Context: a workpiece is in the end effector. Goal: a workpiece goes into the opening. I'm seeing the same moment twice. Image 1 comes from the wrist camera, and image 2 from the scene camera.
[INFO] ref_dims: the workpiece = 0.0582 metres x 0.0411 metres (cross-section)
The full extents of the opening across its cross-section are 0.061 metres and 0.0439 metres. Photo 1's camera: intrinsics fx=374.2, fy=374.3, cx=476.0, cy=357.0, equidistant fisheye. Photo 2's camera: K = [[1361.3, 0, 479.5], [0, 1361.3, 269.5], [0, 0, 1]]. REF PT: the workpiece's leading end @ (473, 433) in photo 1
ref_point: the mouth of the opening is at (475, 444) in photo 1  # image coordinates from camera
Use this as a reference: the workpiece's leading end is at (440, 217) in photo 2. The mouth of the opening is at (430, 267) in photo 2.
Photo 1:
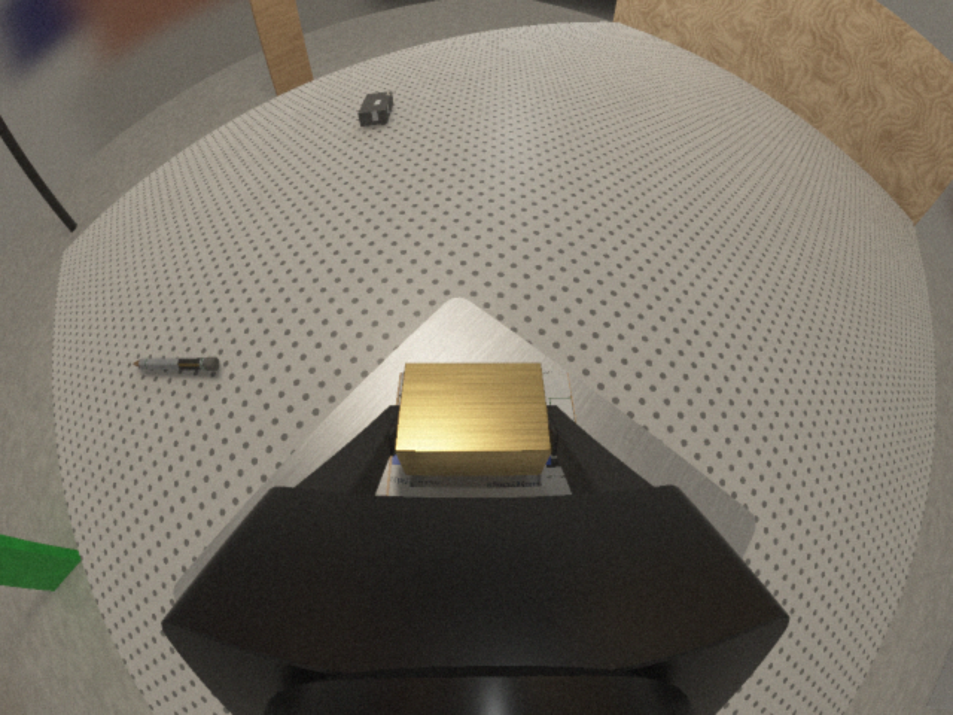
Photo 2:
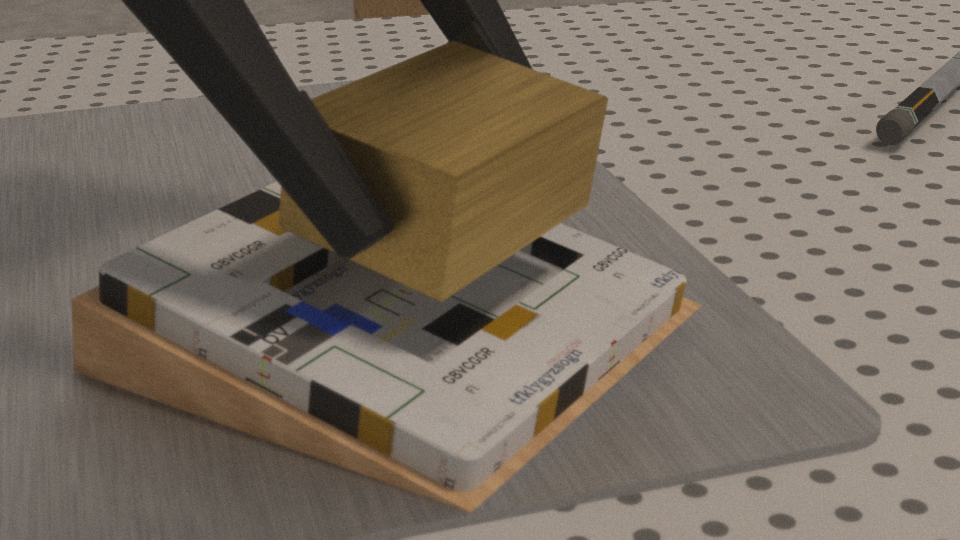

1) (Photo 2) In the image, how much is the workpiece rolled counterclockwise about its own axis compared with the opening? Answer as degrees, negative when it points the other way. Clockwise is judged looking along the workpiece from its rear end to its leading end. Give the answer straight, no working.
0

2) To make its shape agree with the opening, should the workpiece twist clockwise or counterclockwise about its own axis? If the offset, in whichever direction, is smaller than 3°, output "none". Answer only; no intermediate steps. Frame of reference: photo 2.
none

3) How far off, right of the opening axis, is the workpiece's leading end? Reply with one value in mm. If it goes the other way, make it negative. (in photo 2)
0.7

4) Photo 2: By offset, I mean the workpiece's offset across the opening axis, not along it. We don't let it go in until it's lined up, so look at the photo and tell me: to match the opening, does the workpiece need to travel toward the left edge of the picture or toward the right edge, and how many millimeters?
Toward the left edge, 0.7 mm

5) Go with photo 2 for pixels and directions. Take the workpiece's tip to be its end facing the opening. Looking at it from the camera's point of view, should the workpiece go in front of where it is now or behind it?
front

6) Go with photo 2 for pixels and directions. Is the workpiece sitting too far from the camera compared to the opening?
Yes

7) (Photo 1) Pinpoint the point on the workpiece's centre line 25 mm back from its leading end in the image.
(473, 406)

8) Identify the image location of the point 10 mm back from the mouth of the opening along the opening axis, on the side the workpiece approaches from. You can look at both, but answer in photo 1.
(475, 435)

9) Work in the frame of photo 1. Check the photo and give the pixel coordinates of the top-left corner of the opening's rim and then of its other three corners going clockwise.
(415, 404), (534, 404), (541, 486), (409, 486)

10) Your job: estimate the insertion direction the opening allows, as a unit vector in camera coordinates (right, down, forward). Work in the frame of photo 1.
[-0.01, 0.60, 0.80]

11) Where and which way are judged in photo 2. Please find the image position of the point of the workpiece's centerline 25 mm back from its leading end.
(453, 111)

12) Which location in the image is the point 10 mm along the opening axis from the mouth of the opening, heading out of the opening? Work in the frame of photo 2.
(435, 227)

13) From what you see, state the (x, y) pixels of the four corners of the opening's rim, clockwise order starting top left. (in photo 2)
(261, 281), (429, 189), (584, 254), (432, 364)

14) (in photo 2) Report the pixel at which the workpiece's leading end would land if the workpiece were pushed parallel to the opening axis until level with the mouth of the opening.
(433, 265)

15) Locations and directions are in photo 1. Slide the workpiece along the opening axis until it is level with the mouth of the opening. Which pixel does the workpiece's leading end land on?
(473, 444)

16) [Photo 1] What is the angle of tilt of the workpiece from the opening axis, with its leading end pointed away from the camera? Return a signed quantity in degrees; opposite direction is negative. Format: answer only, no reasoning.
0
